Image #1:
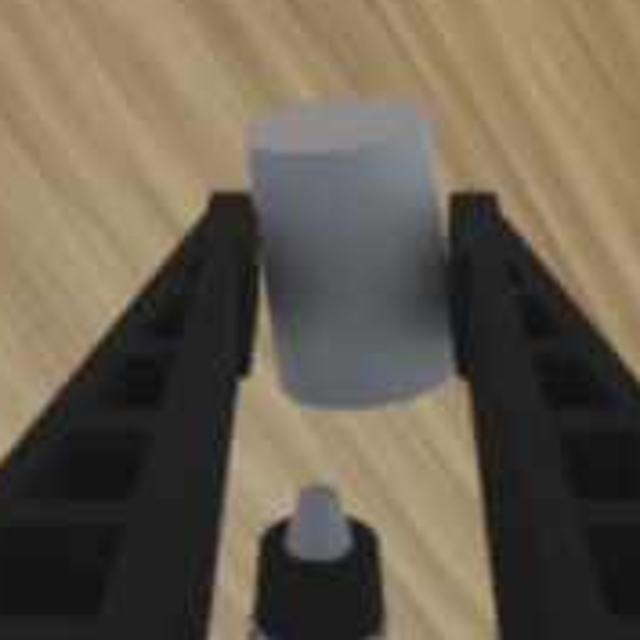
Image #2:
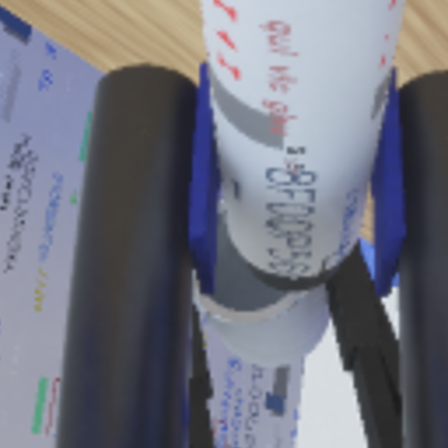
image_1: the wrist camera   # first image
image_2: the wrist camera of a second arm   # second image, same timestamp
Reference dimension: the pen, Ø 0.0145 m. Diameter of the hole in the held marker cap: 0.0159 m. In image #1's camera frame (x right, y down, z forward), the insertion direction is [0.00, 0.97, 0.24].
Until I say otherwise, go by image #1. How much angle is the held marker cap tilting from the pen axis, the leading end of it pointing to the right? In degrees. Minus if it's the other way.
7
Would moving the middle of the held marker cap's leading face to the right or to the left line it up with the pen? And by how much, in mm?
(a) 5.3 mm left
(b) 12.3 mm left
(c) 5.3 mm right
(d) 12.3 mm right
a
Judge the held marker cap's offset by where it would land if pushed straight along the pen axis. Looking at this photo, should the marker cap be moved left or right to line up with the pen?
It should be moved left.
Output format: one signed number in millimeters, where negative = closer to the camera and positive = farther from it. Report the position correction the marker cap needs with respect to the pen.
-5.5
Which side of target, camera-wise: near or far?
Far.
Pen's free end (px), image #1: (318, 494)
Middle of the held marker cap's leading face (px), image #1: (367, 370)
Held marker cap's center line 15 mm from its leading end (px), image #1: (350, 240)
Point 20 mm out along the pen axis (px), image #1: (317, 318)
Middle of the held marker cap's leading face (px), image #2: (247, 257)
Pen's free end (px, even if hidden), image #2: (292, 258)
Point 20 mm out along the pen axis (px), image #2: (291, 305)
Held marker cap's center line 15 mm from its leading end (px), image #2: (262, 287)
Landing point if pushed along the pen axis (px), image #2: (245, 226)
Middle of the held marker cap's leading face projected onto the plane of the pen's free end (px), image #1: (367, 468)
